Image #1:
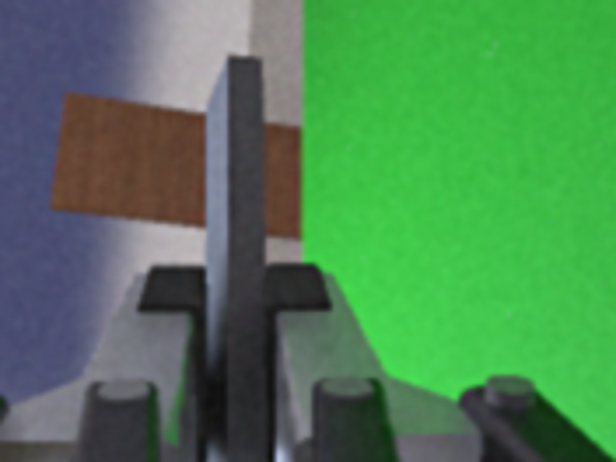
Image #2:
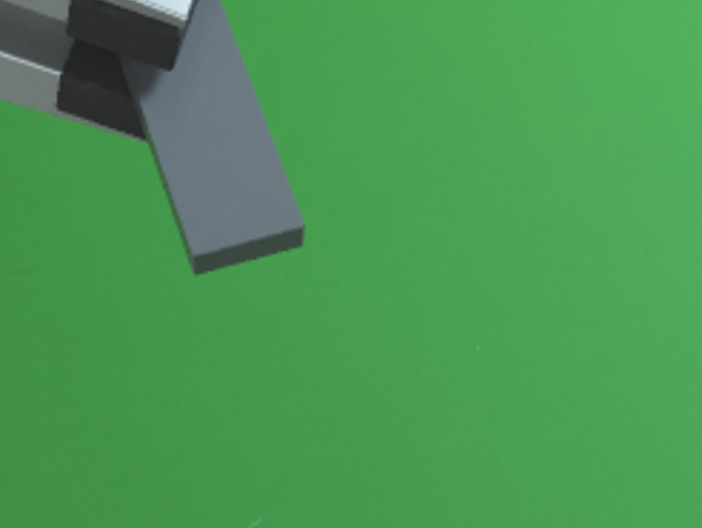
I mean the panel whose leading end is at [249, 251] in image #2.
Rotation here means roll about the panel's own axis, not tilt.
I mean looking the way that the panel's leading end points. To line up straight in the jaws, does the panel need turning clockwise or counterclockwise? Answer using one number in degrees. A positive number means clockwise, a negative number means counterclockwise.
-12

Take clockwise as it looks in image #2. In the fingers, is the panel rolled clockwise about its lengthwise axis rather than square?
No
